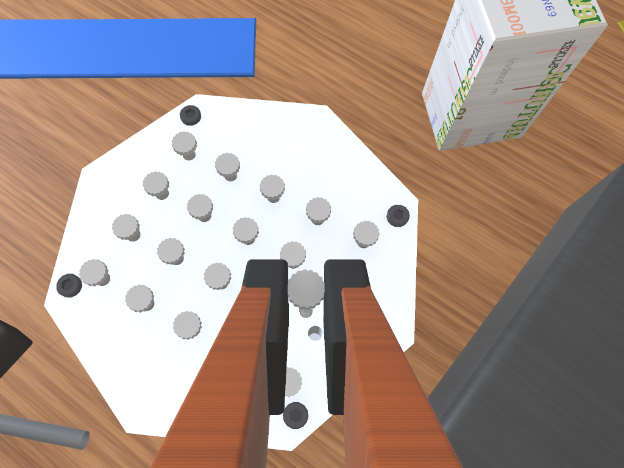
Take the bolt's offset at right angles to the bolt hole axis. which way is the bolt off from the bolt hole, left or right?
left

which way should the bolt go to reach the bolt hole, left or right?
right

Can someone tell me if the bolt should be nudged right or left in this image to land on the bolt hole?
It should be nudged right.
